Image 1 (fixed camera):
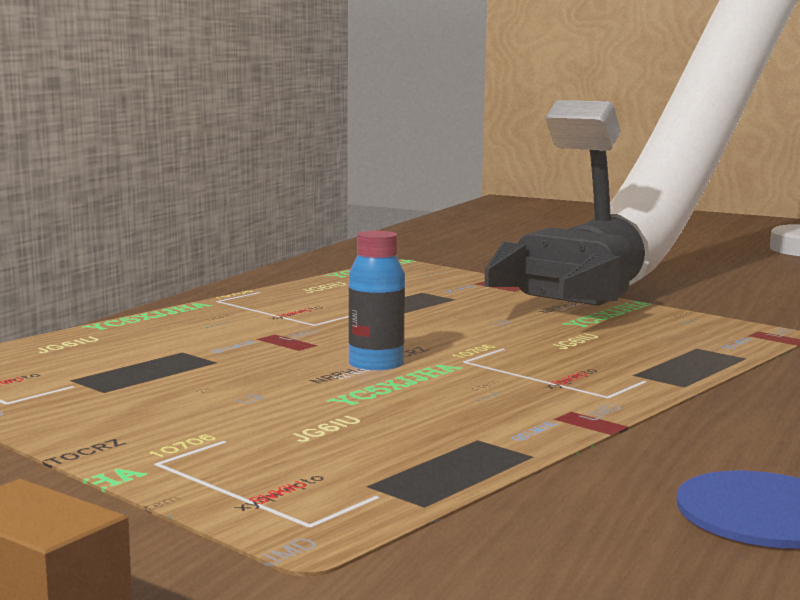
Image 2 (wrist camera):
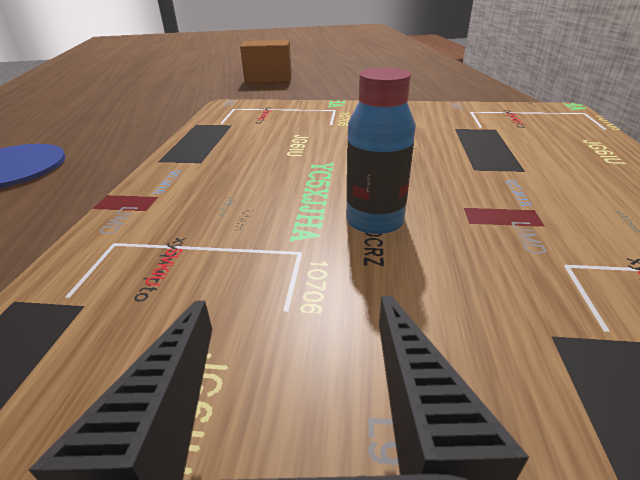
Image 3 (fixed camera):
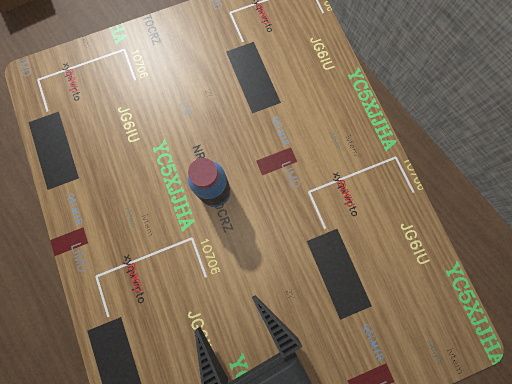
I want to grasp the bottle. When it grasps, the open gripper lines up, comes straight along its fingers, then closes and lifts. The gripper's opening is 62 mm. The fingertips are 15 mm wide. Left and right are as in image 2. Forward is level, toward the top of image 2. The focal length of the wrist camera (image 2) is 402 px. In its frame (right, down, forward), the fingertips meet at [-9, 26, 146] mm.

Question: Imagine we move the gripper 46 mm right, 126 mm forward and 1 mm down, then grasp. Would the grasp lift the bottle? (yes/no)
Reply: yes

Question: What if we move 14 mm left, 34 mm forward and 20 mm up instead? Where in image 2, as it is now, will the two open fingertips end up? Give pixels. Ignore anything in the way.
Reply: [184, 219] and [337, 215]

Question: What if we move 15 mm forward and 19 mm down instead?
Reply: [225, 320] and [372, 316]
